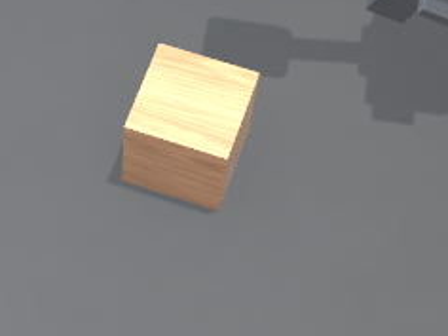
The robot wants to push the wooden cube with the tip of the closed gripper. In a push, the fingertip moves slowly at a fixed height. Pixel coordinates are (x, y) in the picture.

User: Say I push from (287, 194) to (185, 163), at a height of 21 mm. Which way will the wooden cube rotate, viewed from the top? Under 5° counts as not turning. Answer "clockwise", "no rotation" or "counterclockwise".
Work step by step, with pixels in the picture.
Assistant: In the picture, it goes mostly left.
The center of mass is at (189, 127). Projected to the push's height, it's at (188, 134).
The push's line passes below the center of mass.
Pushing left, below the center of mass, turns it clockwise.
Answer: clockwise
